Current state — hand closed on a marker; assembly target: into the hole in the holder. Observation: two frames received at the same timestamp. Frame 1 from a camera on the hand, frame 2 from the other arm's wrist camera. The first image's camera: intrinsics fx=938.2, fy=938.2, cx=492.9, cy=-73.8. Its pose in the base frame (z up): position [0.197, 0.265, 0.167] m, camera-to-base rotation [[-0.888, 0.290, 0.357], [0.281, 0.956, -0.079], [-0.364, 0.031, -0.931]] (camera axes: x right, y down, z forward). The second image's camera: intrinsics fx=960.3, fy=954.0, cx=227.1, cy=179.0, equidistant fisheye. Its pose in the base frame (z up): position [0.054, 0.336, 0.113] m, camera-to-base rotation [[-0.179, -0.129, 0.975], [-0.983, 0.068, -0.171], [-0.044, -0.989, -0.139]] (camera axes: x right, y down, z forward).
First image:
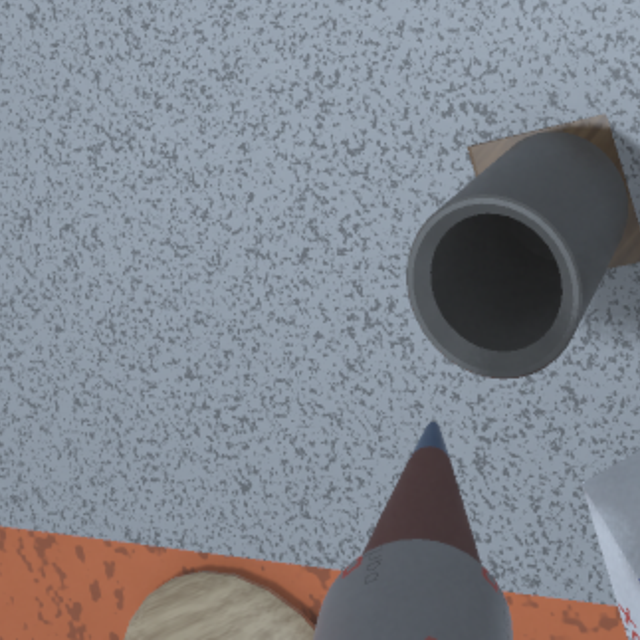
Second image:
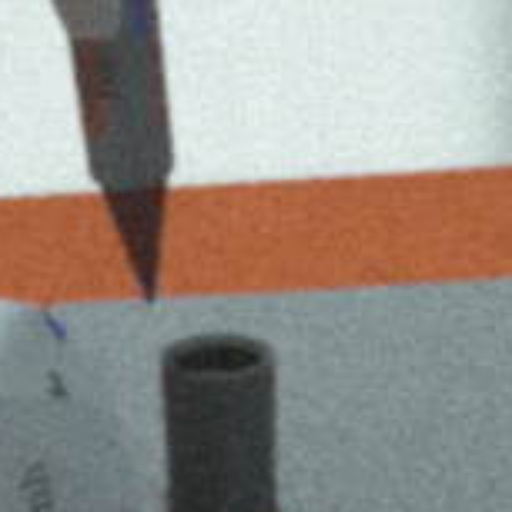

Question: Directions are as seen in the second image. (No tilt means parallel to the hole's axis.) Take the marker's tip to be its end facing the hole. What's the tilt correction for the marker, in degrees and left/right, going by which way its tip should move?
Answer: 3° left
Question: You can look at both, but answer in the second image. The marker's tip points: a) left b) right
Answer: b
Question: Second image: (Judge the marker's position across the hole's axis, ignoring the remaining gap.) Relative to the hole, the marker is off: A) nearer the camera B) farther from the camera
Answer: B
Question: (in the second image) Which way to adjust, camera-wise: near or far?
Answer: Near.
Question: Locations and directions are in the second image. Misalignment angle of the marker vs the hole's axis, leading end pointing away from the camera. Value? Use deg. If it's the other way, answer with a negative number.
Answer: 18
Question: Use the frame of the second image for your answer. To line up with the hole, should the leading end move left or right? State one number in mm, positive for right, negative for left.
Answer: 14.6
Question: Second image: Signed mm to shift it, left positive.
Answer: -14.6 mm
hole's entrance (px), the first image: (490,287)
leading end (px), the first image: (432,428)
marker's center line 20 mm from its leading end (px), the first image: (424,525)
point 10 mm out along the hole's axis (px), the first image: (468,315)
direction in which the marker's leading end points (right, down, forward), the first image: [-0.02, -0.01, 1.00]
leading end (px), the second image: (150,302)
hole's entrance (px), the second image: (217,353)
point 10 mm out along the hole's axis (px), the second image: (215,312)
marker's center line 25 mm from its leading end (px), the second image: (138,212)
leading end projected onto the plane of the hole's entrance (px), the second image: (153,343)
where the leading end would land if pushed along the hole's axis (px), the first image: (457,392)
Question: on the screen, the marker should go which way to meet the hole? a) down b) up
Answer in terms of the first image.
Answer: b
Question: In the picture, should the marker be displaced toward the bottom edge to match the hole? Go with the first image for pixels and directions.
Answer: No
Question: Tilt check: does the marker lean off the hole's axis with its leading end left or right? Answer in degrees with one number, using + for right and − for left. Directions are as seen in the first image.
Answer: -18
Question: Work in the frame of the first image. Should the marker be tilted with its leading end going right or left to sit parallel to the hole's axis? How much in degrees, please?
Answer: 18° right
